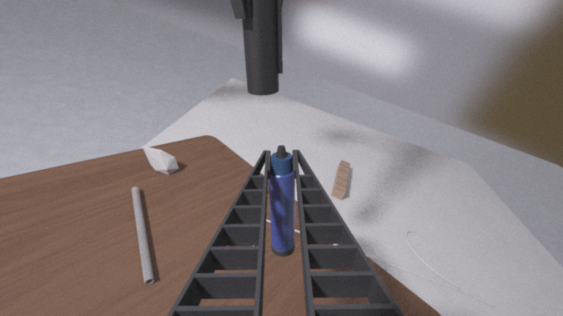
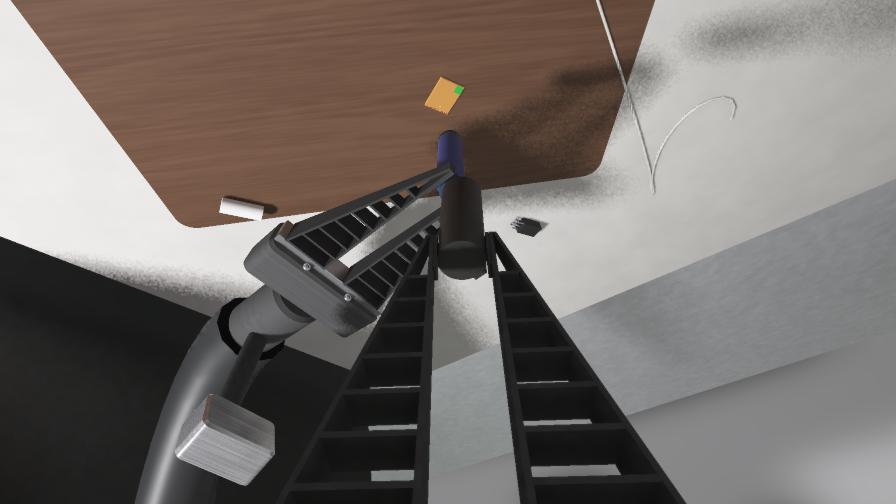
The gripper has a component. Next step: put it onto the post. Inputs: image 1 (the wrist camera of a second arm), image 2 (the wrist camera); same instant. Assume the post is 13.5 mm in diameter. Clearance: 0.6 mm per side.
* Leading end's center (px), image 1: (263, 91)
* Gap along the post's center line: 28 mm
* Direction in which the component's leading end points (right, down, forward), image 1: [0.02, 0.88, 0.48]
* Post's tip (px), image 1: (281, 146)
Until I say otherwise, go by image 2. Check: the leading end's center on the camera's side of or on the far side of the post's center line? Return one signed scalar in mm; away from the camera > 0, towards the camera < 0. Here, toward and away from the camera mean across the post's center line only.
-17
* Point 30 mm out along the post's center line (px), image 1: (280, 93)
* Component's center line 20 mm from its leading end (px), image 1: (261, 54)
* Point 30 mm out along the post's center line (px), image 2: (450, 228)
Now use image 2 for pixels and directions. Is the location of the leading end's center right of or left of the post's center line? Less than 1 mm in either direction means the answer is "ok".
Right
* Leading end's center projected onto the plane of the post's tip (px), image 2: (460, 167)
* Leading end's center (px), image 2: (461, 193)
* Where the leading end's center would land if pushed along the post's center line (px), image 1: (265, 136)
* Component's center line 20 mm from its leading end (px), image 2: (461, 217)
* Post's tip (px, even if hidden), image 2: (450, 198)
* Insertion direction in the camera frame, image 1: [0.02, 0.89, 0.46]
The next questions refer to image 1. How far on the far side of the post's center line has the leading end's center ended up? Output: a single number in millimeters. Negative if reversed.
15
